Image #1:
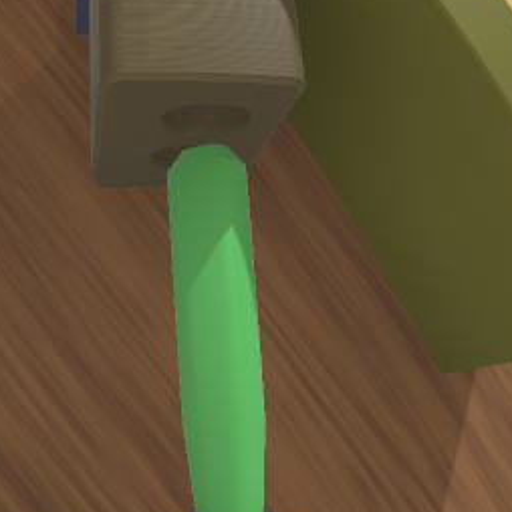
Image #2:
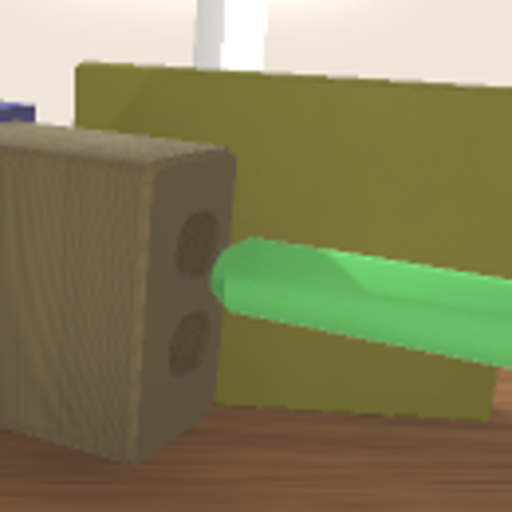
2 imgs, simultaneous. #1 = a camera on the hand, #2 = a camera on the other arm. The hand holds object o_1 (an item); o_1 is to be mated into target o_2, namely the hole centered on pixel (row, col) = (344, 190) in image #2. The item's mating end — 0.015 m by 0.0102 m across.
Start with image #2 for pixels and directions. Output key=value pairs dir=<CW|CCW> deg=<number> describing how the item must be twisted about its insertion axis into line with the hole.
dir=CW deg=31
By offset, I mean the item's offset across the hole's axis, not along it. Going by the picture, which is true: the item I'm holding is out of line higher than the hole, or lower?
higher
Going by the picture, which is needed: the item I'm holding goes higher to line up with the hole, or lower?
lower
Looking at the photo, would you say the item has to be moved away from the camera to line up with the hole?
Yes
